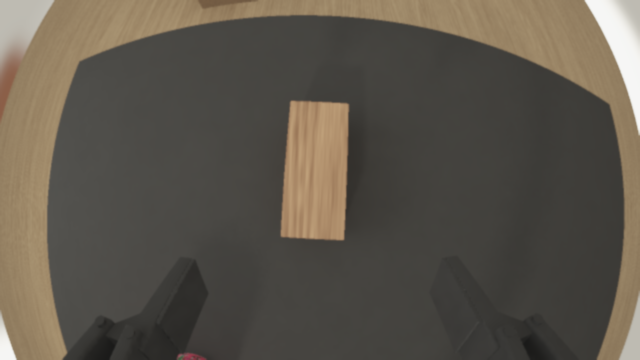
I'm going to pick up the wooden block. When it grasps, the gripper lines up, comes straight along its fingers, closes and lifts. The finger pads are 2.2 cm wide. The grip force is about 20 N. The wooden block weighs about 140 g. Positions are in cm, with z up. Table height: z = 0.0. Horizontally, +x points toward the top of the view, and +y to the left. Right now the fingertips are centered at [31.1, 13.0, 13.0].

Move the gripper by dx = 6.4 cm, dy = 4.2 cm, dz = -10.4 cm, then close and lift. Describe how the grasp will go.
A finger hits the wooden block on the way in.

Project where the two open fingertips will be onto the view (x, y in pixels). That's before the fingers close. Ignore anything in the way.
[213, 172] and [330, 171]
